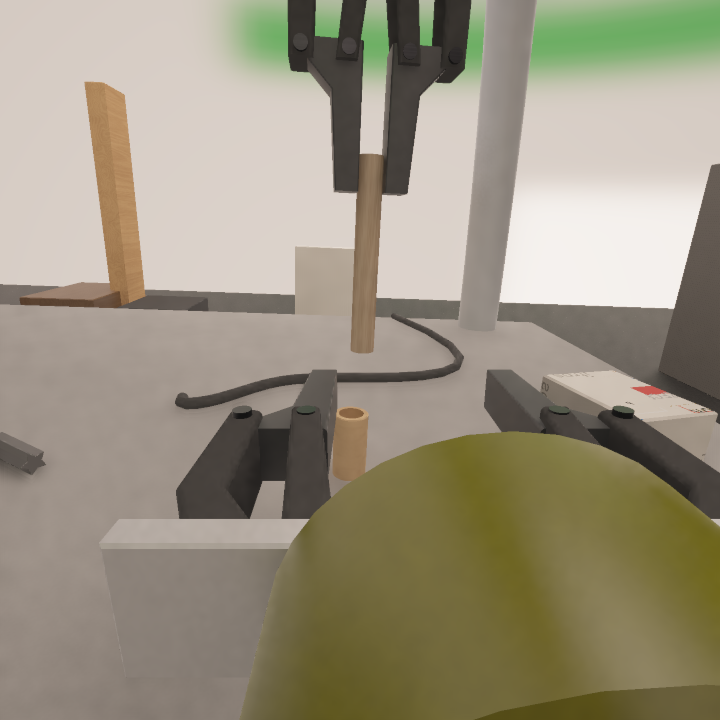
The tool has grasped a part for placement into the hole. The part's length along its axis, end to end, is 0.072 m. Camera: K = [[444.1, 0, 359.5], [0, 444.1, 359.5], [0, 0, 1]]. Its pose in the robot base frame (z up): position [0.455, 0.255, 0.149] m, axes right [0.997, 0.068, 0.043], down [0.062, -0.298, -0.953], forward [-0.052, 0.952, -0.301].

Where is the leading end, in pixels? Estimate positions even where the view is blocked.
(362, 350)
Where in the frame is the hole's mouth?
(351, 413)
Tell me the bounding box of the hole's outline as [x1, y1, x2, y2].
[338, 408, 363, 418]
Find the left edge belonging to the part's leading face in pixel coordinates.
(350, 349)
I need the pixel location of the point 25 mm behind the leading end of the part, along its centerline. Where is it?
(364, 288)
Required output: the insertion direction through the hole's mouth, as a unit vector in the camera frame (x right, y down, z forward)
[-0.04, 0.95, 0.30]
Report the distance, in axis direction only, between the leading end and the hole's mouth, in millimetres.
28.9
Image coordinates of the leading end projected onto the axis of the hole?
(353, 348)
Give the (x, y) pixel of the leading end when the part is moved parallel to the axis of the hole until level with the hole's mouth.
(358, 415)
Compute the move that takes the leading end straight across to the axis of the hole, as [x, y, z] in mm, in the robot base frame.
[-3.4, 1.9, 0.0]
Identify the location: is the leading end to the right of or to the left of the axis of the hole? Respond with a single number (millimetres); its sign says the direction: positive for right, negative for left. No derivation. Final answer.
+3.3
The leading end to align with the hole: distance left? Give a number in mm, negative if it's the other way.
+3.3
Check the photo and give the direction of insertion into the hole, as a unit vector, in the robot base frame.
[0.00, 0.00, -1.00]
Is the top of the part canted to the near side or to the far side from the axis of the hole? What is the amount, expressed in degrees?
0.0°
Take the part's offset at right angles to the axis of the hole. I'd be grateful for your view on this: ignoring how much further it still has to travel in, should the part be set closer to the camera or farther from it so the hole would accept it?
farther
